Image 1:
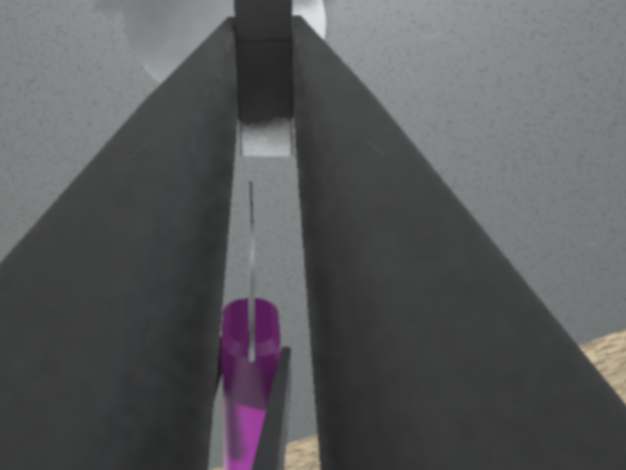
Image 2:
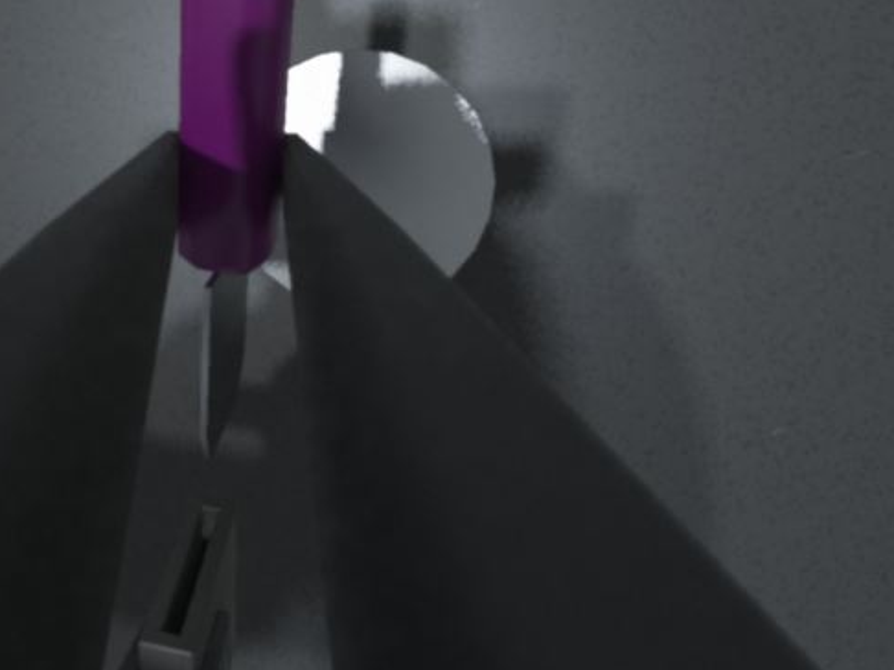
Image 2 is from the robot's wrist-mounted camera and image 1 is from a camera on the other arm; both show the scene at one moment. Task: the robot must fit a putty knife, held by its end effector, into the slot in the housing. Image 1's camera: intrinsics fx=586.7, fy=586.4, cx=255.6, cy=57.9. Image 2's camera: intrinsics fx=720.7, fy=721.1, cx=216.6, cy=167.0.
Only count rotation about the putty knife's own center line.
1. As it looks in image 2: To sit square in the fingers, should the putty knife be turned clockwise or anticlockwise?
Anticlockwise

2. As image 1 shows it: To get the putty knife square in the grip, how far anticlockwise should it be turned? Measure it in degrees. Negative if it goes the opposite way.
-14

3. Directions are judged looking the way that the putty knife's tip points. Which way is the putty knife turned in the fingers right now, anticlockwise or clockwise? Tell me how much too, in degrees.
Clockwise, 14°

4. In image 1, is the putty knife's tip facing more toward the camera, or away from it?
Toward

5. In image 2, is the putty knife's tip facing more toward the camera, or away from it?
Away

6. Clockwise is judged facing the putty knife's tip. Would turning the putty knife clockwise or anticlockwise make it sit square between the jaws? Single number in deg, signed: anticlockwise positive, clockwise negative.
-14
